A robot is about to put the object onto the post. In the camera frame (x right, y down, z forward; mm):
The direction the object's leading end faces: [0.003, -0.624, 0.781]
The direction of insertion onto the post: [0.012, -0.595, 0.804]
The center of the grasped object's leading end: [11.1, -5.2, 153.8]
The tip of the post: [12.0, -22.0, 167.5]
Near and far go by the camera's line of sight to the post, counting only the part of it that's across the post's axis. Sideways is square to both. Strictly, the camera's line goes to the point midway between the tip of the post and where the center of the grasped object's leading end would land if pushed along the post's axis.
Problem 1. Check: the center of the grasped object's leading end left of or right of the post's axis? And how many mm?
left, 1.3 mm

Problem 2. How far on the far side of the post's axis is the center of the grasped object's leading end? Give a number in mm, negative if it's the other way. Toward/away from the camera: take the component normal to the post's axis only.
5.2

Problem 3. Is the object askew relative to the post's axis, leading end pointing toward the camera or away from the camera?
toward
